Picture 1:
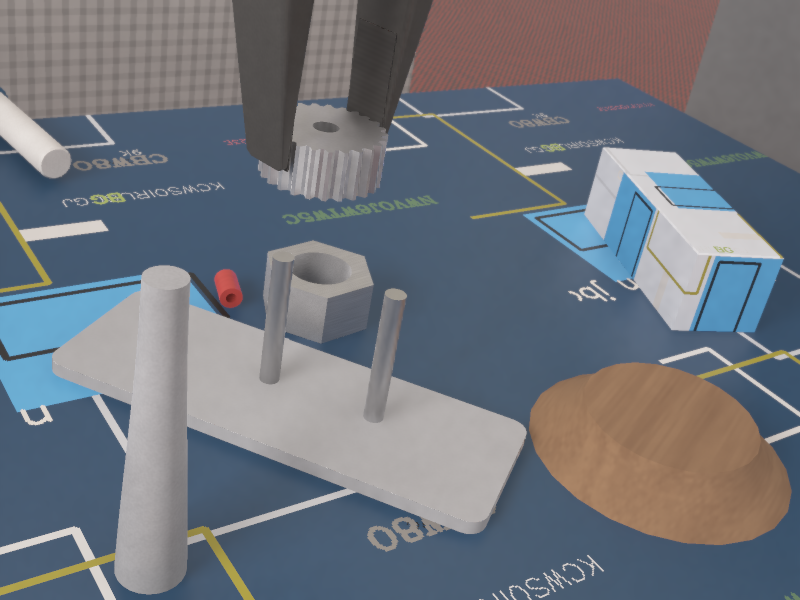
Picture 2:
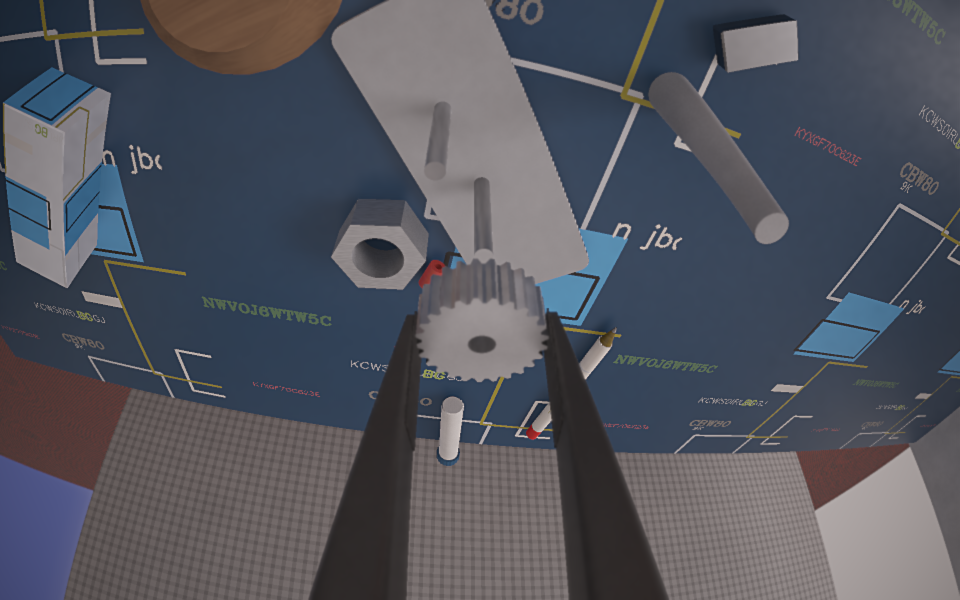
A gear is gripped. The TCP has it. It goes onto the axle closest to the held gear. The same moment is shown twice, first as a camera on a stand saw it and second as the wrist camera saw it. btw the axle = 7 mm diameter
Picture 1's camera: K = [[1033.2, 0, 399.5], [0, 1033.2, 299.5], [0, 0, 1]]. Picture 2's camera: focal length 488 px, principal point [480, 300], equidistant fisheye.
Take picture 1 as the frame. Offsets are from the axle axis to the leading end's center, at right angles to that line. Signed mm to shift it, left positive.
7.9 mm
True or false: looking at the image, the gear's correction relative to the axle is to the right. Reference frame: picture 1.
False
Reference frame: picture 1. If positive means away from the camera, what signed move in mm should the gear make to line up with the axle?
+6.1 mm
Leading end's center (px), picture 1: [319, 173]
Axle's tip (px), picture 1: [283, 256]
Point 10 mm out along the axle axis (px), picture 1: [286, 229]
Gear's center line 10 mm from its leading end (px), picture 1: [323, 143]
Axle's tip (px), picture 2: [483, 256]
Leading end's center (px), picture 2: [481, 304]
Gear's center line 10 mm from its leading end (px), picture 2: [481, 330]
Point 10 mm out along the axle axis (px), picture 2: [484, 275]
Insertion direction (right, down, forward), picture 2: [-0.01, -0.72, 0.69]
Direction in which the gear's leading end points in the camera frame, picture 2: [-0.01, -0.72, 0.69]
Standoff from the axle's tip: 33.3 mm
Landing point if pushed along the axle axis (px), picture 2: [479, 235]
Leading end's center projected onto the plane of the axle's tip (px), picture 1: [307, 269]
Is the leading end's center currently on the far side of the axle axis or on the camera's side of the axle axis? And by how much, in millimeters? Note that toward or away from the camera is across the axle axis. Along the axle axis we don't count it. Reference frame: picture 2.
9.9 mm to the camera's side
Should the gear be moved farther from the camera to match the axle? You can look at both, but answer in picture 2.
Yes
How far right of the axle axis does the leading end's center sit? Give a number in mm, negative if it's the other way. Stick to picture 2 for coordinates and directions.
-1.2
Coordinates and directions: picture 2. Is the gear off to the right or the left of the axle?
It's off to the left.
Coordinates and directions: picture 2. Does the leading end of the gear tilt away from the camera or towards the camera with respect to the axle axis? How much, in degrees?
0°
